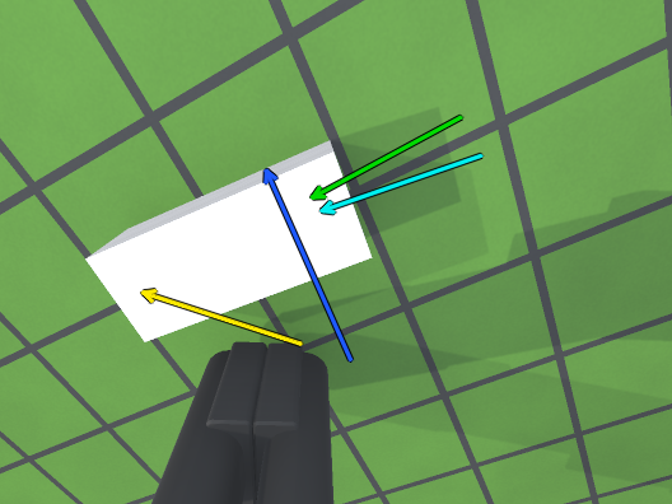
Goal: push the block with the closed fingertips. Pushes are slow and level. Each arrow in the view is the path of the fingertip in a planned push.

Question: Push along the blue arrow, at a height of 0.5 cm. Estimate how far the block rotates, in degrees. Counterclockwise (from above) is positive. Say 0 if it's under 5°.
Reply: 59

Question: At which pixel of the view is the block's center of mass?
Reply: (236, 241)

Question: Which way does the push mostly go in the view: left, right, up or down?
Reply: up
